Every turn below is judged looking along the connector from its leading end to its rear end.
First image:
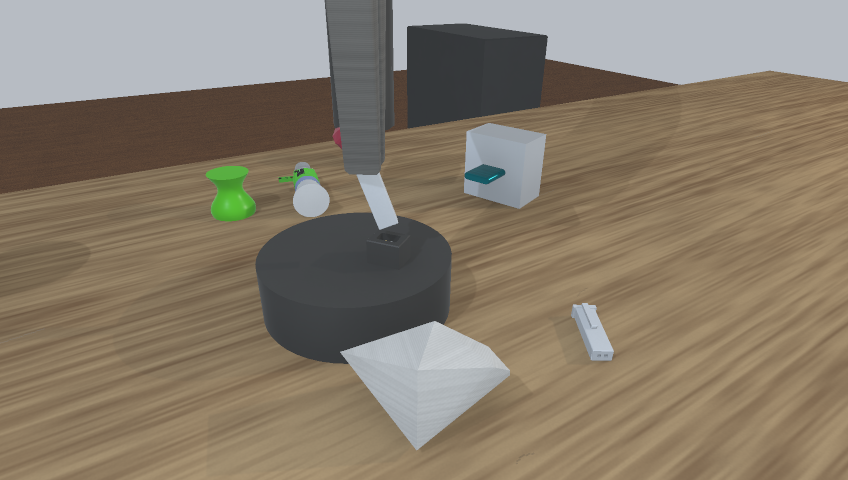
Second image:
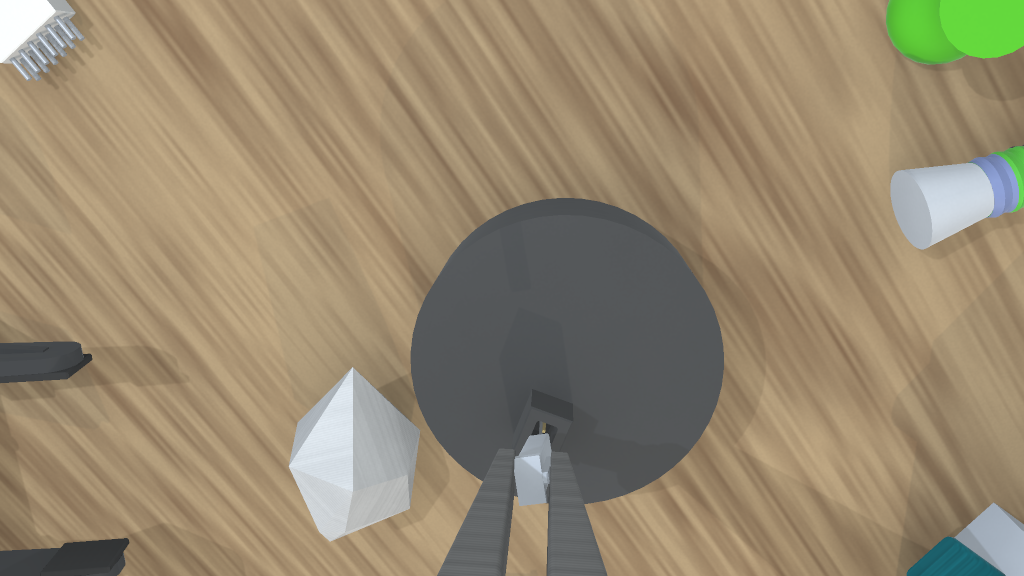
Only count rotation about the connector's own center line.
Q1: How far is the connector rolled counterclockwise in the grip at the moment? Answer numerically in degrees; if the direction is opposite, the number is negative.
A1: -12
